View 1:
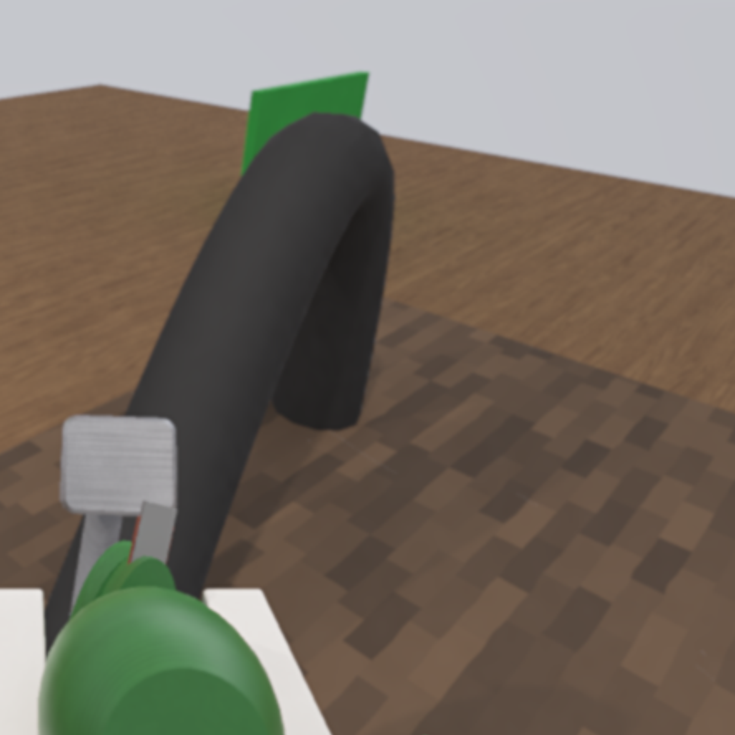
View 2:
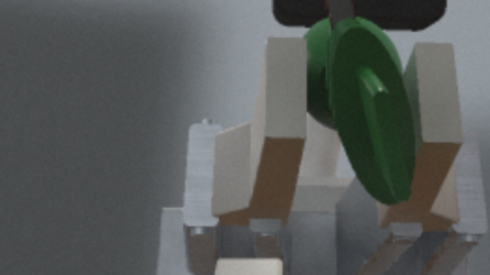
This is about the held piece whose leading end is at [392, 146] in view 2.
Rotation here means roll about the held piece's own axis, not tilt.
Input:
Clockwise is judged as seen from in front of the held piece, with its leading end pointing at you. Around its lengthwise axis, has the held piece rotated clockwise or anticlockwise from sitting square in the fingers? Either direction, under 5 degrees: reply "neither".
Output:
Anticlockwise

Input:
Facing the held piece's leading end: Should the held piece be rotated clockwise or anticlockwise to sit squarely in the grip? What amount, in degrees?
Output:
Clockwise, 15 degrees

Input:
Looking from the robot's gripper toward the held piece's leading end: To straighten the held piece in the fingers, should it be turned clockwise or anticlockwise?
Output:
Anticlockwise

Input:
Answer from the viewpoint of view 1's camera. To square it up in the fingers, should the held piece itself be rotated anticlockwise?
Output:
Yes
